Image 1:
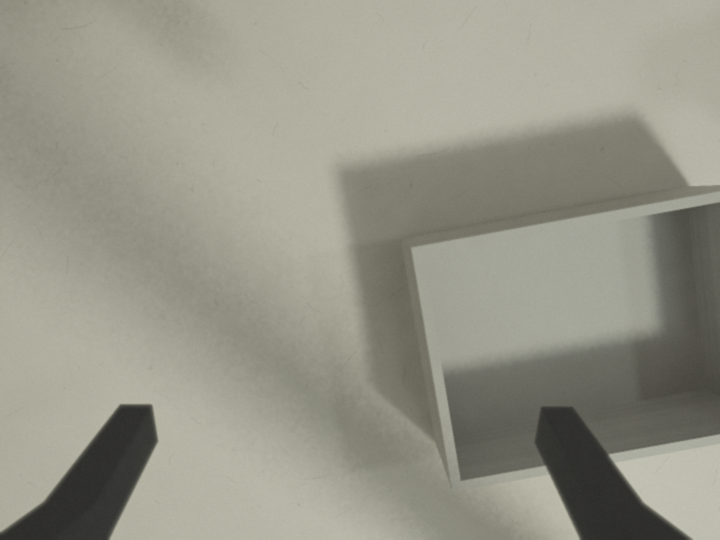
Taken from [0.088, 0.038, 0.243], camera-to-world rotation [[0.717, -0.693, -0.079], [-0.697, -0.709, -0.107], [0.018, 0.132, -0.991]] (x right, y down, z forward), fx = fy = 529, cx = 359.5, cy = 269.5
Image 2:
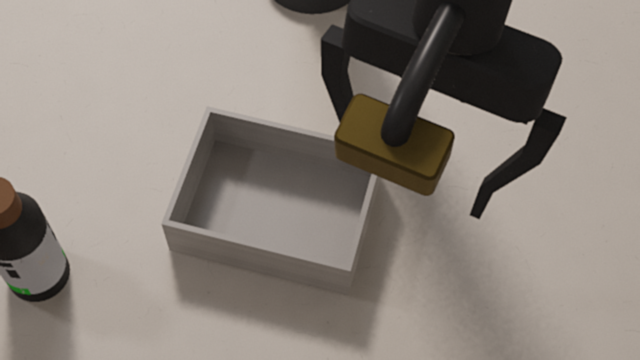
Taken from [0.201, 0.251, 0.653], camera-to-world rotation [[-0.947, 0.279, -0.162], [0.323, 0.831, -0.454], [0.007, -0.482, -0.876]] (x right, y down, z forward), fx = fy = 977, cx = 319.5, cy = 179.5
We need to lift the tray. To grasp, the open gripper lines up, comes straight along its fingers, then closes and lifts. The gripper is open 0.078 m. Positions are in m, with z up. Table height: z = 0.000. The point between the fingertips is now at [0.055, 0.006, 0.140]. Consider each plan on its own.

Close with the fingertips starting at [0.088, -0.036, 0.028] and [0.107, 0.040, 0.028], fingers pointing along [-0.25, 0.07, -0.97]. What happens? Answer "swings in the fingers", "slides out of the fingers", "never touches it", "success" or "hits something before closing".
success

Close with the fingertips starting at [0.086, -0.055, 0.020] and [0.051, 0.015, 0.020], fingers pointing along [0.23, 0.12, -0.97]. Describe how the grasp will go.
It's held firmly, and lifts cleanly.

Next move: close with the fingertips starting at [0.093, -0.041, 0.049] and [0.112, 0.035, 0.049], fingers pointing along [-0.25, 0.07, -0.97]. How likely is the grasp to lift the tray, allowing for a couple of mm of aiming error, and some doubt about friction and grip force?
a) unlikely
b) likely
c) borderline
a

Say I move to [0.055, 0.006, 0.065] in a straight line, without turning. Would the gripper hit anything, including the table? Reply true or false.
false

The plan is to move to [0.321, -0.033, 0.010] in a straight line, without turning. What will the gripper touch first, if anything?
The bottle

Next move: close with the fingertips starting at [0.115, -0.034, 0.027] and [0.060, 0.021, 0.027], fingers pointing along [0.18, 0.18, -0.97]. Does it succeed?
Yes.
